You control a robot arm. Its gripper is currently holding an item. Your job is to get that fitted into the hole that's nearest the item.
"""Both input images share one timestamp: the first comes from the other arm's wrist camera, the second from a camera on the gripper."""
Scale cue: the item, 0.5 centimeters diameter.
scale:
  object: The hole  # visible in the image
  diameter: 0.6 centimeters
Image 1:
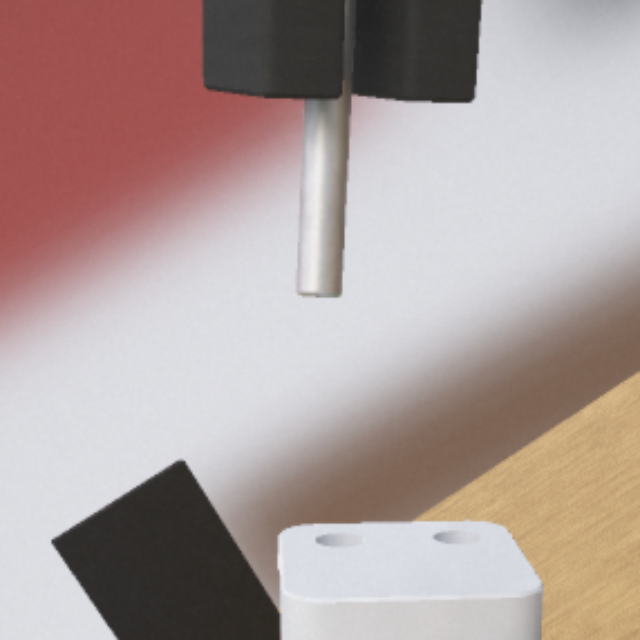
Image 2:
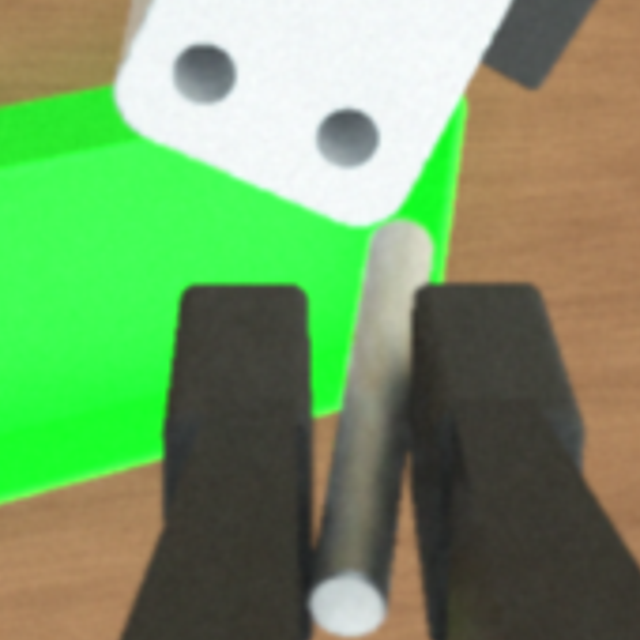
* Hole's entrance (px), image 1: (339, 540)
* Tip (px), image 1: (318, 296)
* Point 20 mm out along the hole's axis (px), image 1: (338, 371)
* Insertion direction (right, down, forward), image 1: [0.00, 0.93, 0.36]
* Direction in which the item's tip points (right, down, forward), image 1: [-0.06, 0.97, 0.23]
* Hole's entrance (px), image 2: (347, 138)
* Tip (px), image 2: (400, 246)
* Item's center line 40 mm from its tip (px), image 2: (355, 551)
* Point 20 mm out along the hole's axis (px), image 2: (354, 225)
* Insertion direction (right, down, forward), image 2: [-0.03, -0.43, 0.90]
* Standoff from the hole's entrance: 29 mm
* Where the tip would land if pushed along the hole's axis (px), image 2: (385, 118)
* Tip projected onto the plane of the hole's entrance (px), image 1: (322, 547)
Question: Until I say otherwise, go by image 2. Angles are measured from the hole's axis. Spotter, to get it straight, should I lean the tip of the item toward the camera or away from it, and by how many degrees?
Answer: Away from the camera, 4°
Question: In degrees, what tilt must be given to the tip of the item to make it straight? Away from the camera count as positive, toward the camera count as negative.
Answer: +4°
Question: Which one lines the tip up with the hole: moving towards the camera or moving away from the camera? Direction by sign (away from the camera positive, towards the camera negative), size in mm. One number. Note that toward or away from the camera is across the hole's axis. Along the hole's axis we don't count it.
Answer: +2
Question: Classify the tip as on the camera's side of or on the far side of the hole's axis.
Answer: Camera's side
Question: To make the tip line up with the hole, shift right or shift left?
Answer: Left
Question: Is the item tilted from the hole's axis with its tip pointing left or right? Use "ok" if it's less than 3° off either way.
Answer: Right
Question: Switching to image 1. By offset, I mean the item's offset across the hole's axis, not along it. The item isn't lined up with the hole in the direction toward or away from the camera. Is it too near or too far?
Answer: Too near
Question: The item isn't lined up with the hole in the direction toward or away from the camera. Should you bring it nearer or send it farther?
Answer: Farther
